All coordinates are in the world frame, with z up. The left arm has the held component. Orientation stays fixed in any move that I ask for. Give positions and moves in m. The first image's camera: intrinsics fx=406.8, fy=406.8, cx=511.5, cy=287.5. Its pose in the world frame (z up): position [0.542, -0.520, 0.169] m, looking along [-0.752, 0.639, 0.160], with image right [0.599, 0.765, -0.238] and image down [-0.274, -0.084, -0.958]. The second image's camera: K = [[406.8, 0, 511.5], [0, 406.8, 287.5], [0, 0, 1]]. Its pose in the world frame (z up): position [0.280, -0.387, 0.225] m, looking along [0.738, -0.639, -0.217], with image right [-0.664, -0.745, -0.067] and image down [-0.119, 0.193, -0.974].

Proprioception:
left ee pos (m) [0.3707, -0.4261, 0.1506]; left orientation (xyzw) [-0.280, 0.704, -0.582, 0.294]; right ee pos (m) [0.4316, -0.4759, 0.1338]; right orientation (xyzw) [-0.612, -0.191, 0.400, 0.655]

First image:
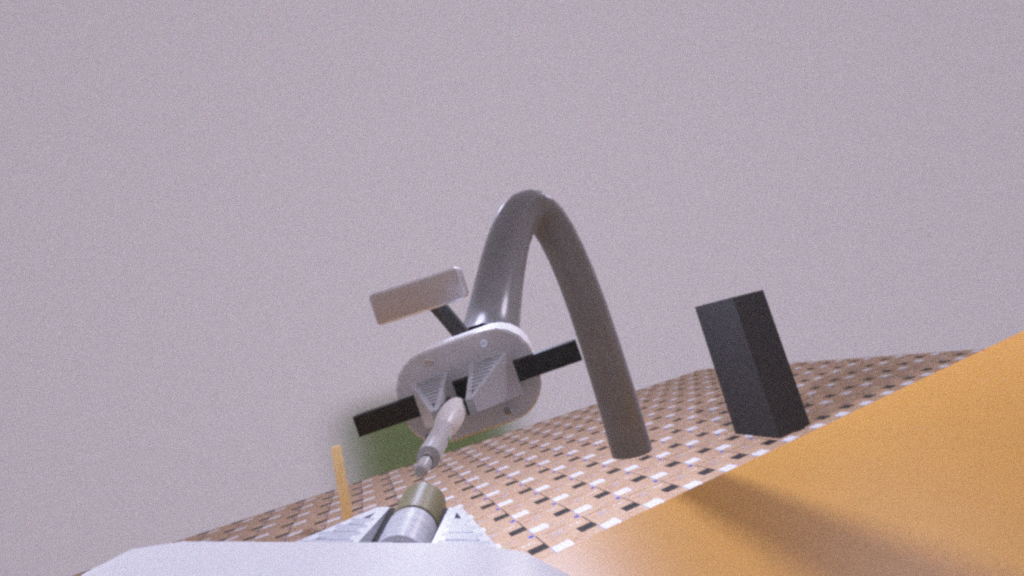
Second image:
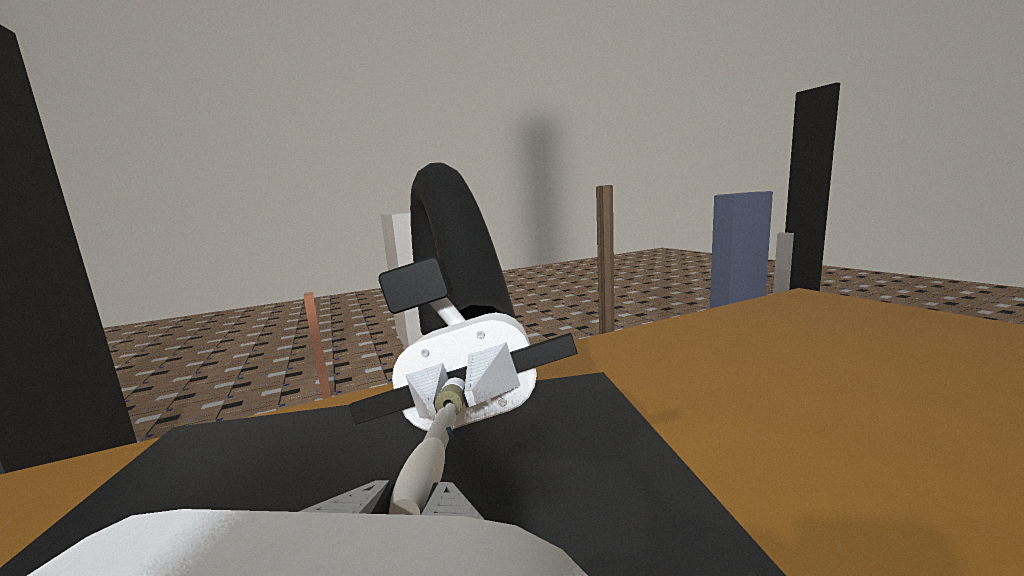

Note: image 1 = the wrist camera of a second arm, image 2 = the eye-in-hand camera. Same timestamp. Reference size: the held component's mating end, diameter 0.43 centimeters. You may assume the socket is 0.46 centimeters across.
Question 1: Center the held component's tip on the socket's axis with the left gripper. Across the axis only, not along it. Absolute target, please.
[0.3725, -0.4232, 0.1475]
